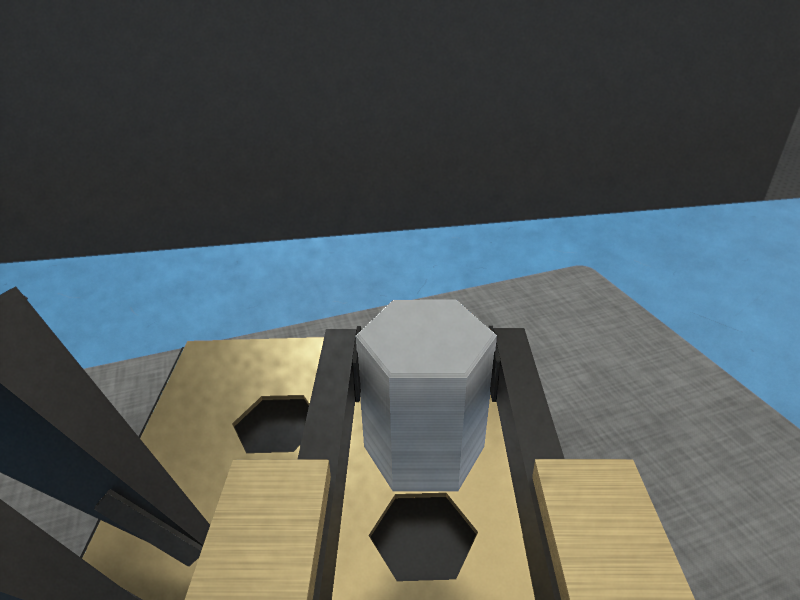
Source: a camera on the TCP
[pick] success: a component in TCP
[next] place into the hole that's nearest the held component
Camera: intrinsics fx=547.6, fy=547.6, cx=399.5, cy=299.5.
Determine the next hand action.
Turn the component 2 deg counterclockwise, as seen from its tail end. Then push it straight in.

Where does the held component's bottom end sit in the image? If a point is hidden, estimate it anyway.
(424, 448)

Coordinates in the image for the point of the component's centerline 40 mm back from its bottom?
(426, 343)

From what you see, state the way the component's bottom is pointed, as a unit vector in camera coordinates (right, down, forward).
[0.01, 0.82, 0.57]

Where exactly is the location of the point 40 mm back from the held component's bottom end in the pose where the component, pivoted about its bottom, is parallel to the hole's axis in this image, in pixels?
(425, 341)

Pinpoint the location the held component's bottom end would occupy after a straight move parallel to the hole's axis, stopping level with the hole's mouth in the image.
(422, 534)
